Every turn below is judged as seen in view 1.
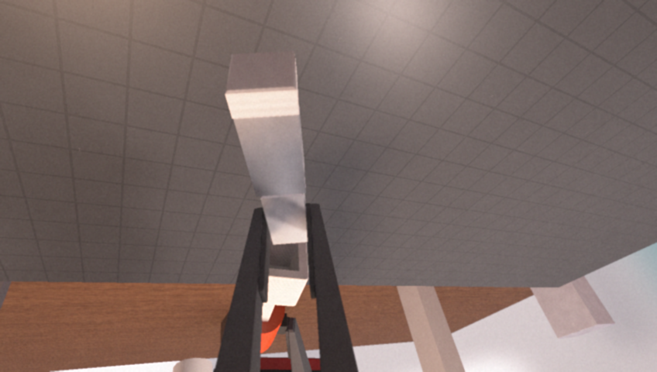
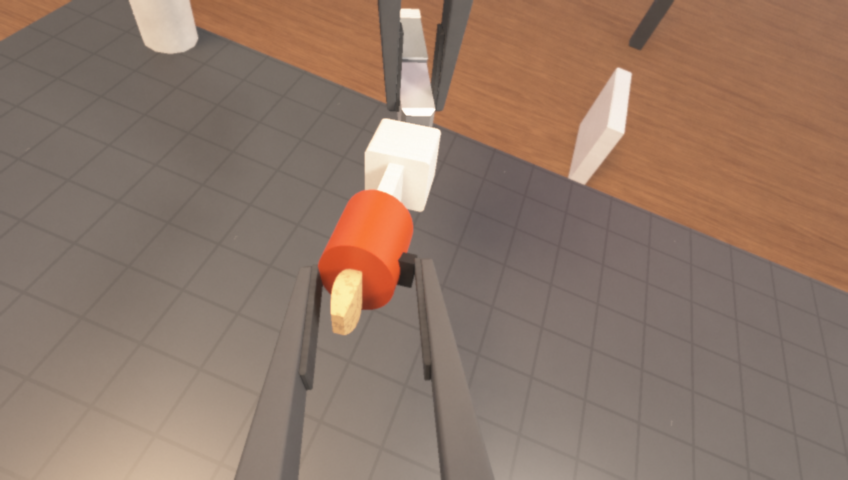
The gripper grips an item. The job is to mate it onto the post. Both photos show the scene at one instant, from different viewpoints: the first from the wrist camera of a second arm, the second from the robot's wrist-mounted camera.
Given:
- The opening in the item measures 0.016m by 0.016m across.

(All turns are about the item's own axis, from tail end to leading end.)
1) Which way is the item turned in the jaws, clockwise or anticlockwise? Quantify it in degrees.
anticlockwise, 6°
